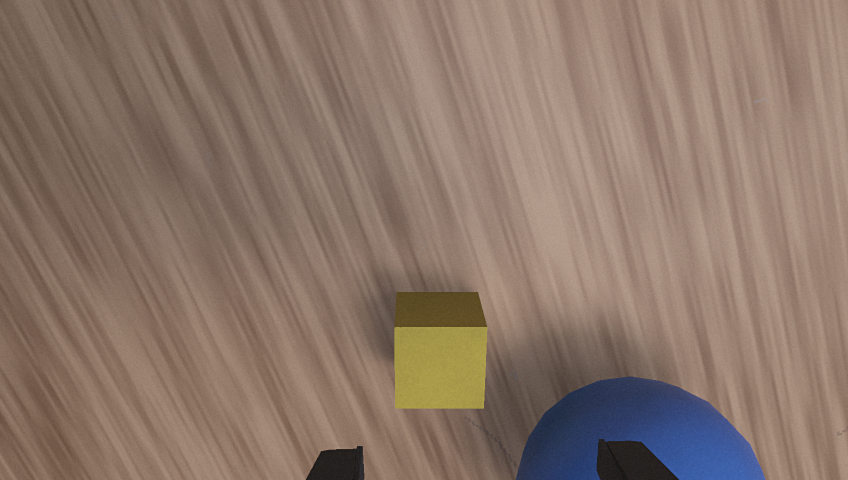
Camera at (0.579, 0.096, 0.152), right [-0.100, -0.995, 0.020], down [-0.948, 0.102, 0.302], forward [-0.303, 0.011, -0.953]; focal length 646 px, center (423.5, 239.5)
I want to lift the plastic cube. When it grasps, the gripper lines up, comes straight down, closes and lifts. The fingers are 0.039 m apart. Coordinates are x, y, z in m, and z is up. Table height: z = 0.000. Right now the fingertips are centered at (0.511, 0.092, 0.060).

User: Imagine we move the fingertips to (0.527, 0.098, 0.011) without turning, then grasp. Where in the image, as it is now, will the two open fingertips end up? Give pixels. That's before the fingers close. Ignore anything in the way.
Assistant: (339, 272) and (507, 268)

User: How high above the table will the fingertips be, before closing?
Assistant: 0.011 m

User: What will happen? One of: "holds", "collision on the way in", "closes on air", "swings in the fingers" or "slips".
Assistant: closes on air

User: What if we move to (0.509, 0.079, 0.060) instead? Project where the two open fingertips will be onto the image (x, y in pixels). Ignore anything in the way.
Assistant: (442, 466) and (673, 459)

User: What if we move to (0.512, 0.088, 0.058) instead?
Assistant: (382, 446) and (611, 439)

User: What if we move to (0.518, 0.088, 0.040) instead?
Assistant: (383, 363) and (584, 358)

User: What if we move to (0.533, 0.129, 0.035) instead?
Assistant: (165, 304) and (365, 299)
